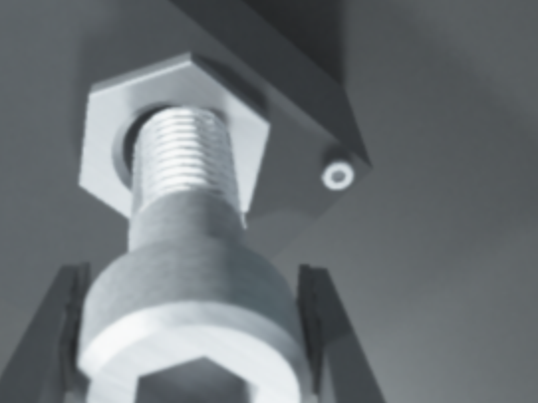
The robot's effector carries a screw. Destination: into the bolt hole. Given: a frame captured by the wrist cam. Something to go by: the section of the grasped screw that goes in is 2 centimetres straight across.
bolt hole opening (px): (173, 156)
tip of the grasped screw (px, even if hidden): (184, 149)
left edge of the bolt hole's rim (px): (121, 154)
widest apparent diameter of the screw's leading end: 90 px
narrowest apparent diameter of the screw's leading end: 80 px
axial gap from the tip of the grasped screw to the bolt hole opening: 1.7 mm
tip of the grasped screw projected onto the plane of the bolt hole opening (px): (184, 145)
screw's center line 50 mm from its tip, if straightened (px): (180, 313)
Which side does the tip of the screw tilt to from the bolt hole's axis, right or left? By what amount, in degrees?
left, 2°
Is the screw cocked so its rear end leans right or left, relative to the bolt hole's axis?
right
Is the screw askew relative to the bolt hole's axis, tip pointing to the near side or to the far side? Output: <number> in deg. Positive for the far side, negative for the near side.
1
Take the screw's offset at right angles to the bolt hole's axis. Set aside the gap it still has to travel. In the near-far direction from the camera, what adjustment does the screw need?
Move it farther from the camera.
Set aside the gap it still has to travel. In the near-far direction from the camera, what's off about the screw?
It's too near the camera.
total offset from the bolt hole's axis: 3.6 mm
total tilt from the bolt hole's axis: 2°
